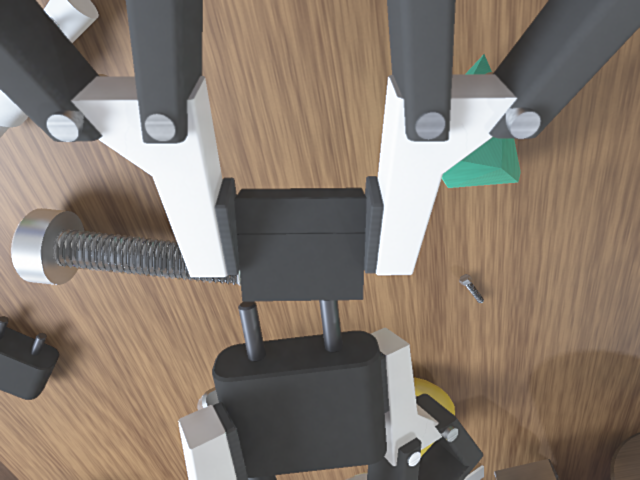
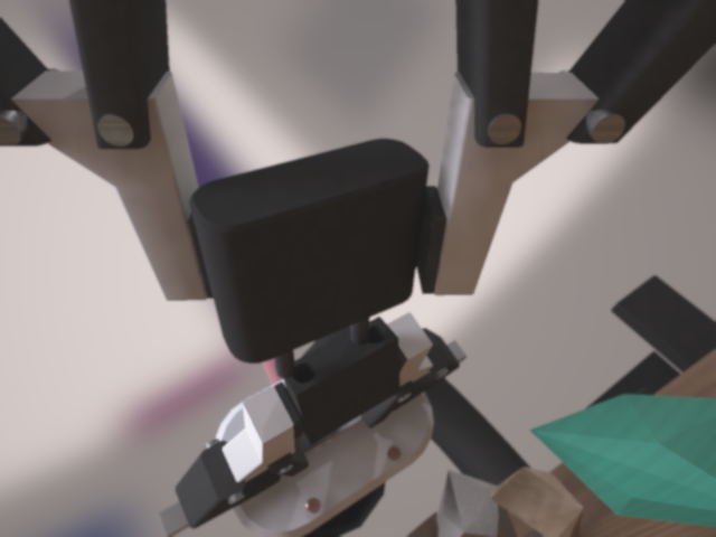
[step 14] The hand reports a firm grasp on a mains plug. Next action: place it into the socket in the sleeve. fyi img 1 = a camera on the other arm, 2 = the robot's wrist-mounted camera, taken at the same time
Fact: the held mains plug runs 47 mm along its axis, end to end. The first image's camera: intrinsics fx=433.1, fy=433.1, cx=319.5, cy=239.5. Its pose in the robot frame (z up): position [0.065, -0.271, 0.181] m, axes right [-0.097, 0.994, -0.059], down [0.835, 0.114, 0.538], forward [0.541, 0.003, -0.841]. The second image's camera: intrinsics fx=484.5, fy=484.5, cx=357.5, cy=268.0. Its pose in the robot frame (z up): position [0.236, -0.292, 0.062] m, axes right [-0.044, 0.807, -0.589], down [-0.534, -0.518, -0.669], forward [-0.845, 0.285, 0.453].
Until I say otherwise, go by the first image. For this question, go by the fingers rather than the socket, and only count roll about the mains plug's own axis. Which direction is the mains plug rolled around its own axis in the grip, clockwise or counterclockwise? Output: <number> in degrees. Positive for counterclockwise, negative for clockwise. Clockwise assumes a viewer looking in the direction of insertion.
28

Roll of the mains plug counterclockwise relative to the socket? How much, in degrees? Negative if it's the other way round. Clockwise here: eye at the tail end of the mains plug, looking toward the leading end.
-1

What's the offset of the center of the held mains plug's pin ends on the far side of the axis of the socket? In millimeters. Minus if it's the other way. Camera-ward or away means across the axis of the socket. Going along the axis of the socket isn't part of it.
-0.6

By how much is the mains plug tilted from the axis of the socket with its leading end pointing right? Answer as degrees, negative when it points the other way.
-6

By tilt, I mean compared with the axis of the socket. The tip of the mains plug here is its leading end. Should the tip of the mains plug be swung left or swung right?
It should be swung right.

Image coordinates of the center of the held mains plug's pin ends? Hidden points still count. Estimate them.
(287, 299)

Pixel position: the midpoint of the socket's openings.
(303, 292)

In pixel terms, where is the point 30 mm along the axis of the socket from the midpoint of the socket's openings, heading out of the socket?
(305, 395)

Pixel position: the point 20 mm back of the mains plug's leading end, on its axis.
(298, 369)

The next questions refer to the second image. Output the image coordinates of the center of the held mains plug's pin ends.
(324, 354)

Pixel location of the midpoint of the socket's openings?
(340, 353)

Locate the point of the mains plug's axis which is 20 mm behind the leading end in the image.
(321, 291)

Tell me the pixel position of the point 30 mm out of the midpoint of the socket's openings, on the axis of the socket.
(324, 259)

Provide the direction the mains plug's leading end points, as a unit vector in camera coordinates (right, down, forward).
[-0.02, 0.75, 0.66]

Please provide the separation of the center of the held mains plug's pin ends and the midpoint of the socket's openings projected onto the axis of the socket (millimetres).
1.3

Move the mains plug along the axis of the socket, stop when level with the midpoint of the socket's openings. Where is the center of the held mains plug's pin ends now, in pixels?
(324, 358)

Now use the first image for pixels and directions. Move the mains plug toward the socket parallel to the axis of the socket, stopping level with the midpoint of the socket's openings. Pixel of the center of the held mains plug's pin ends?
(287, 294)

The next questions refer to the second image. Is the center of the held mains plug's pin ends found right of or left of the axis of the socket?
left
